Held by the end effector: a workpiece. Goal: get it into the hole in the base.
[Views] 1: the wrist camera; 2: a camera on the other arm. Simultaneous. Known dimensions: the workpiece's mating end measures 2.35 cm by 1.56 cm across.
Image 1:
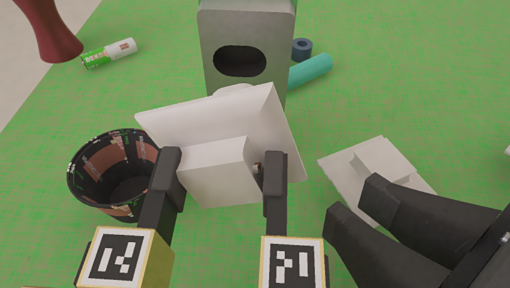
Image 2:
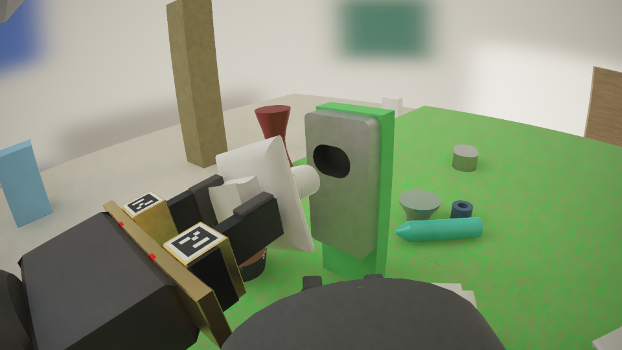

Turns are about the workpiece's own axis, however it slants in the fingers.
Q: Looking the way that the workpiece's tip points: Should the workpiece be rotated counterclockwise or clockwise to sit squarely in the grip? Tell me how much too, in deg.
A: 18° clockwise

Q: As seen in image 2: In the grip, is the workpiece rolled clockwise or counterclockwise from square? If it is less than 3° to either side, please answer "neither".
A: Counterclockwise

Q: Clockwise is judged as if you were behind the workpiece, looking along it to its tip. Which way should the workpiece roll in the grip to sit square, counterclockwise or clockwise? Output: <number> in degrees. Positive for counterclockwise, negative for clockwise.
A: -18
